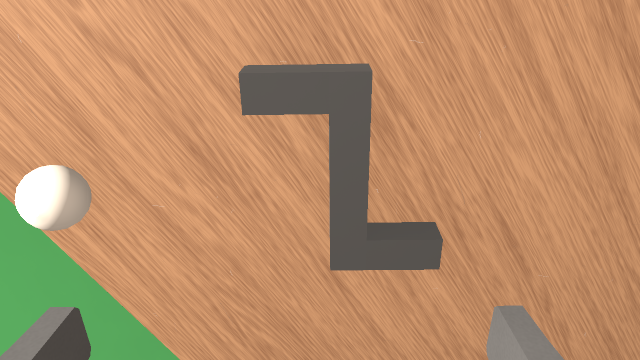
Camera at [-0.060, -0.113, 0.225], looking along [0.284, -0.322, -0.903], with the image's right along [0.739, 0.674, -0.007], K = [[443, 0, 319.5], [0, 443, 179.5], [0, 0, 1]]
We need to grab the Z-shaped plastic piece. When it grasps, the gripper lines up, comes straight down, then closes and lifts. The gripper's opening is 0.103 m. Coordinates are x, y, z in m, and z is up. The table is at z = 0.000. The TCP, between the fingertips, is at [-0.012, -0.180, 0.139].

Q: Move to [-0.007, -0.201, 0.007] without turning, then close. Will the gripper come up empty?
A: No.
